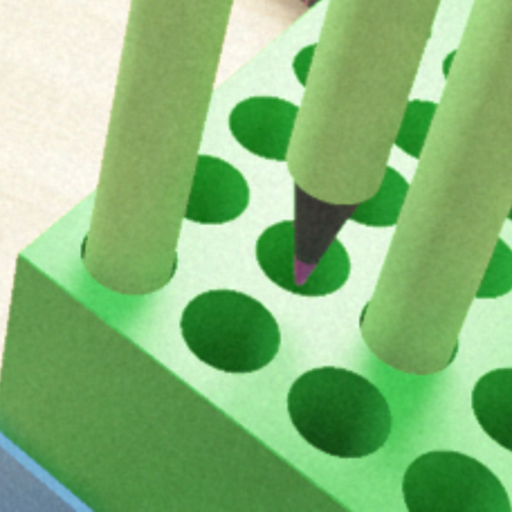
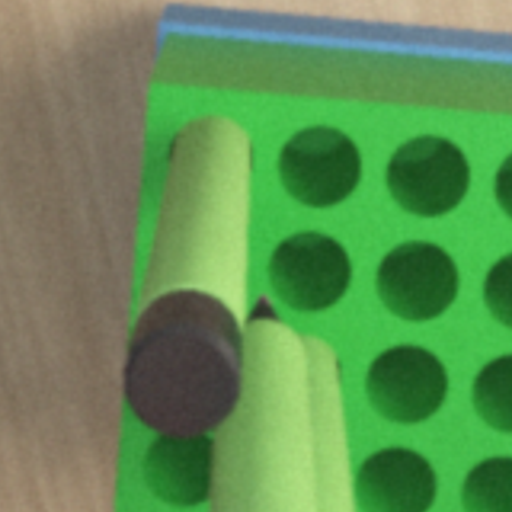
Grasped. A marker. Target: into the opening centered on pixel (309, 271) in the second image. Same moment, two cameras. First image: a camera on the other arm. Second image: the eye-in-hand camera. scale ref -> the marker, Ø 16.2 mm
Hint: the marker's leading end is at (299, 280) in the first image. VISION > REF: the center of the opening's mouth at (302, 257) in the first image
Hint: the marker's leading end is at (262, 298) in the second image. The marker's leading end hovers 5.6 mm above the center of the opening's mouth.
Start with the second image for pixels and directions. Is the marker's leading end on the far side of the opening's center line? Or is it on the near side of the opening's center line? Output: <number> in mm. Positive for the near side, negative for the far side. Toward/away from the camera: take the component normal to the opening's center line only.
-3.0
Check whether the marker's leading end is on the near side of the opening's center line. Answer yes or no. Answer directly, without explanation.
No
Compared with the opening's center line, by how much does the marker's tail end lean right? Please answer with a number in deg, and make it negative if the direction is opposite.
0
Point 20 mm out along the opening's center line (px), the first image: (325, 184)
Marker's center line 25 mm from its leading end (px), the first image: (328, 185)
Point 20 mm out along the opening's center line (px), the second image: (313, 310)
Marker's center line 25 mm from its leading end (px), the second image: (262, 350)
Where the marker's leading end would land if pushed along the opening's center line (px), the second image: (262, 287)
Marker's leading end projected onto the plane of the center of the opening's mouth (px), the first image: (293, 301)
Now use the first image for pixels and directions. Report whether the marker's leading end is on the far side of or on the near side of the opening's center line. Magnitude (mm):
Near side, 10.5 mm
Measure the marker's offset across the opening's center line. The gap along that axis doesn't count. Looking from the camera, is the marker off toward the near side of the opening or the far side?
Near side
